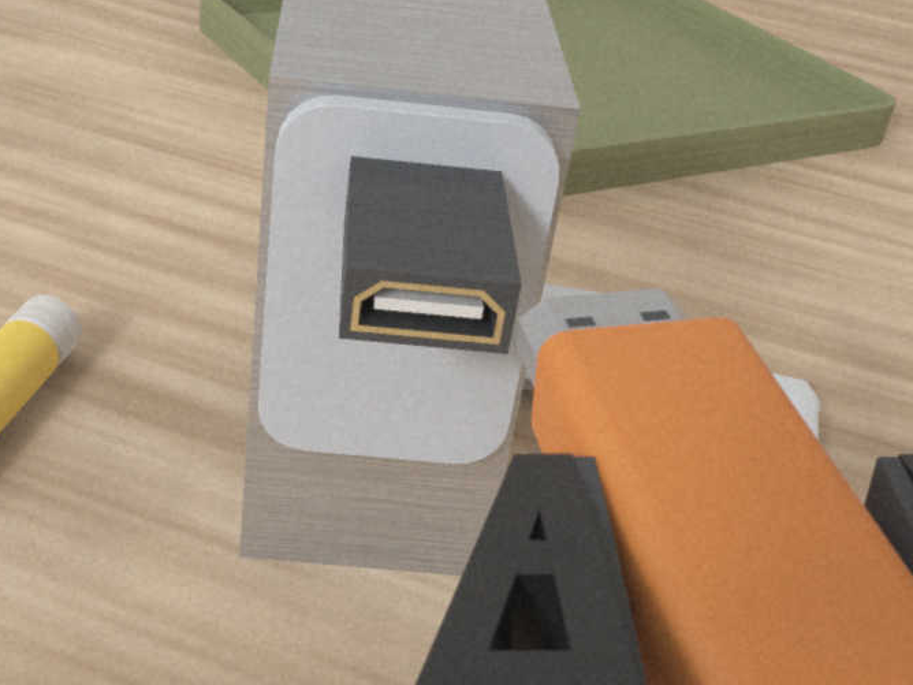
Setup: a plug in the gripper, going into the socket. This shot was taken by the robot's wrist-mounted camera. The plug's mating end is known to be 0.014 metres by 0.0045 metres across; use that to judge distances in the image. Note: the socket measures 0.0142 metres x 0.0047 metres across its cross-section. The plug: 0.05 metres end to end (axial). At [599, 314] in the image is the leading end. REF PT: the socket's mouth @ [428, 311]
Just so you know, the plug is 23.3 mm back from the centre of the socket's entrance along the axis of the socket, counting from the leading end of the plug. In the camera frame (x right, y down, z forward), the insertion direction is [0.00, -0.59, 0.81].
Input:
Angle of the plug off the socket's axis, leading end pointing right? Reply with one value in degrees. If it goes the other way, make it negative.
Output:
-9
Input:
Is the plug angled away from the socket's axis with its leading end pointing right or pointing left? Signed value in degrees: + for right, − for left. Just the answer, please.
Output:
-9
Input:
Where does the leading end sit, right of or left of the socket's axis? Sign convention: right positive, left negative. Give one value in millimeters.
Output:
+15.4
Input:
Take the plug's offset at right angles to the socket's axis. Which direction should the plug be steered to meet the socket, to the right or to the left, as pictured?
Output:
It should be steered to the left.
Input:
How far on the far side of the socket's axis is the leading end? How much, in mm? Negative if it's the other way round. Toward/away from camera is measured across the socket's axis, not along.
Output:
-10.6
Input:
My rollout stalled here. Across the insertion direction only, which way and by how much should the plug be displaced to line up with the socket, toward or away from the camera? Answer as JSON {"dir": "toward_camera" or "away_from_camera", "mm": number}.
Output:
{"dir": "away_from_camera", "mm": 10.6}
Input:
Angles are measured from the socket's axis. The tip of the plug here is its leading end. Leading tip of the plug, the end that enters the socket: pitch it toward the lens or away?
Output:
Away
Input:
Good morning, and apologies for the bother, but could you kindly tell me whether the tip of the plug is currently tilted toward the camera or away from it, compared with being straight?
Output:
Toward
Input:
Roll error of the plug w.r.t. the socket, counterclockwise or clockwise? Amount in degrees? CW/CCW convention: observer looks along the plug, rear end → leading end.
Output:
Counterclockwise, 6 degrees
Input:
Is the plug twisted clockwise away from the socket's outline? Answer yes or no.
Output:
No
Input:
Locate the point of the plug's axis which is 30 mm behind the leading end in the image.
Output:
[732, 556]
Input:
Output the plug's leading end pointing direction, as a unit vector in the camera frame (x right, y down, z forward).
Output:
[-0.16, -0.61, 0.78]
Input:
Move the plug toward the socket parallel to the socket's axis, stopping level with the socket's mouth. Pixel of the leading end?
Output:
[567, 192]
